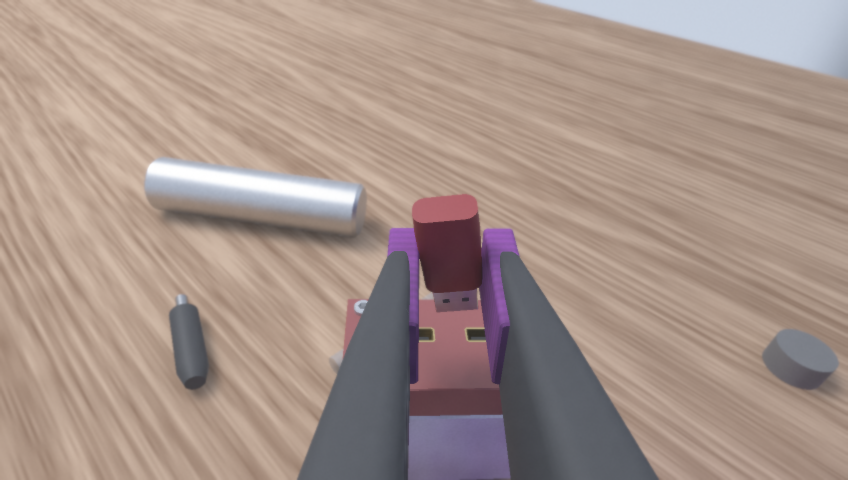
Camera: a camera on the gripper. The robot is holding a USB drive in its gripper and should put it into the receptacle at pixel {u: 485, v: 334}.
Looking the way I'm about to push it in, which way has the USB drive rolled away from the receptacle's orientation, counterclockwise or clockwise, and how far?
Clockwise, 3°.
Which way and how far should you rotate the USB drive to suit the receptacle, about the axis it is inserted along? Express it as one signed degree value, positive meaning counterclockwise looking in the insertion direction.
+3°
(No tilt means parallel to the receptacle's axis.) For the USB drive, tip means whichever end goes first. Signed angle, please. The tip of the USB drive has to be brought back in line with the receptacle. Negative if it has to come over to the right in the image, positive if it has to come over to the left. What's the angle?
8°
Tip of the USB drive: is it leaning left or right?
Right.
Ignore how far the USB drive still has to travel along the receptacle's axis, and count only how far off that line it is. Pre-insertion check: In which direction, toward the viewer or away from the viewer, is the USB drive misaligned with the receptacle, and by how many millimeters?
Toward the viewer, 10.5 mm
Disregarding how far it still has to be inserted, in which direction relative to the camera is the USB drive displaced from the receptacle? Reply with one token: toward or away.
toward
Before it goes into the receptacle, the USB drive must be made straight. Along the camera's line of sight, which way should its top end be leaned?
Away from the camera
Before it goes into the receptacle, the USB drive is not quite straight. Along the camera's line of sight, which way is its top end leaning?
Toward the camera
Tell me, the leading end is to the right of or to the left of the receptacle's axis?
left
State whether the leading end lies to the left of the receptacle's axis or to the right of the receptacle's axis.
left
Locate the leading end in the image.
(456, 304)
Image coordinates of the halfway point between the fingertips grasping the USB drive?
(449, 257)
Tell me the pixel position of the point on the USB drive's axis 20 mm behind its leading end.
(451, 261)
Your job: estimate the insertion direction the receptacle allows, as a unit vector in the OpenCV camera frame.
[-0.07, 0.79, 0.61]
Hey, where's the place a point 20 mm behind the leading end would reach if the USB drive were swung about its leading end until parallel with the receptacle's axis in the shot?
(465, 250)
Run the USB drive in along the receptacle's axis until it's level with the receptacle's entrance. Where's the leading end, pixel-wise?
(448, 352)
